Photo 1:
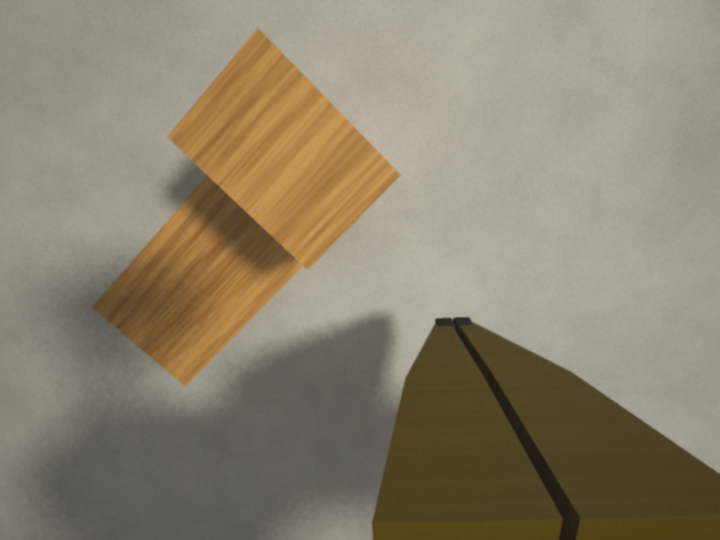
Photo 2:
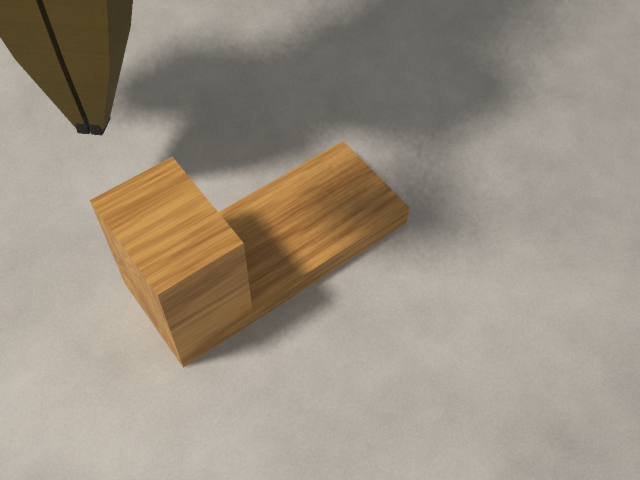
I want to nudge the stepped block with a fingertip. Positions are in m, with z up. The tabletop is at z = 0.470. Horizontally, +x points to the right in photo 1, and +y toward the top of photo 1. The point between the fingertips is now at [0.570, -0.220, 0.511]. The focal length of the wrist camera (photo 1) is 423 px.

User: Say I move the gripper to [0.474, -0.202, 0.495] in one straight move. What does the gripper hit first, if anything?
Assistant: Nothing
